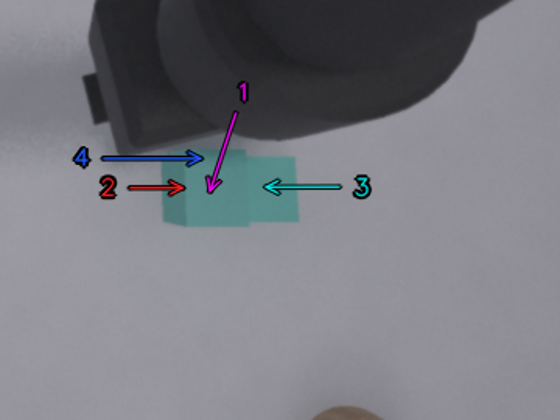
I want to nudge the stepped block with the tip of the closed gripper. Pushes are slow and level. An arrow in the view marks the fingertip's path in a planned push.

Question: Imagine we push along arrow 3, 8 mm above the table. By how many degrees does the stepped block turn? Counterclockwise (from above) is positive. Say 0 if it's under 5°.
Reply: 0
